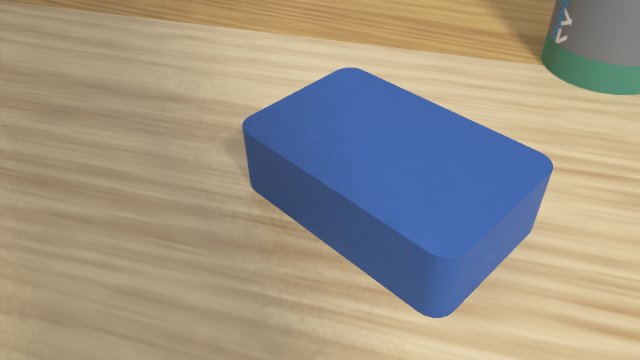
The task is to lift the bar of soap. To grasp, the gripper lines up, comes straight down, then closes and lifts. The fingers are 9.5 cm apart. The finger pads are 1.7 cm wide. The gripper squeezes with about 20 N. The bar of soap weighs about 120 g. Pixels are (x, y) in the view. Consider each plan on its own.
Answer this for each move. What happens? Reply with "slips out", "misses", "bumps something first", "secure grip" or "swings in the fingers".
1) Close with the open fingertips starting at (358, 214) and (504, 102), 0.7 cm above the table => bumps something first
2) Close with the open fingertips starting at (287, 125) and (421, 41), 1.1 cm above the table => bumps something first
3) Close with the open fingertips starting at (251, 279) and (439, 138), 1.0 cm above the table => secure grip
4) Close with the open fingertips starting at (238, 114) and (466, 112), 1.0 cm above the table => slips out
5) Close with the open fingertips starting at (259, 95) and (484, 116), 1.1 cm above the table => slips out
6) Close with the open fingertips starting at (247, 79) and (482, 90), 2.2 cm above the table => slips out
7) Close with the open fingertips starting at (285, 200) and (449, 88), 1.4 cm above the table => secure grip
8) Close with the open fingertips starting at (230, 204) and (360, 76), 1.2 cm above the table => secure grip
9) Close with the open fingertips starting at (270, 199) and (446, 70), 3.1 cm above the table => misses
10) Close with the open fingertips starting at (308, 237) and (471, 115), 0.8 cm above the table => secure grip
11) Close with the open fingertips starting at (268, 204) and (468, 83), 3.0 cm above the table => misses
